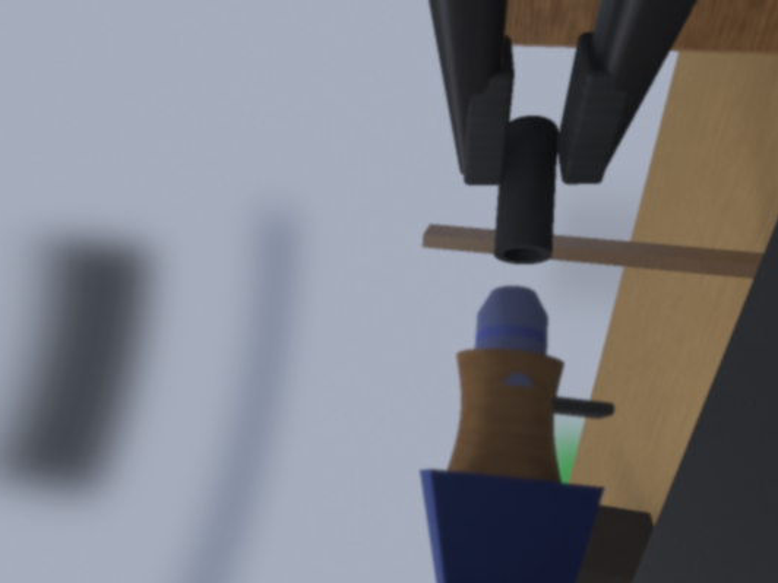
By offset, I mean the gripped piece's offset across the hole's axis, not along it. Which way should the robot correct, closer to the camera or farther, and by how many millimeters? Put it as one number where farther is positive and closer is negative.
+38.2 mm

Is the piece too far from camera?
No

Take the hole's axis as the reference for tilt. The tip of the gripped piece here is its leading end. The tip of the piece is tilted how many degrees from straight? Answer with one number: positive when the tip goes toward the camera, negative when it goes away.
-7°

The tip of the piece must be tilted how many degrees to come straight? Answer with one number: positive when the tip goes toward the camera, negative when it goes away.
+7°
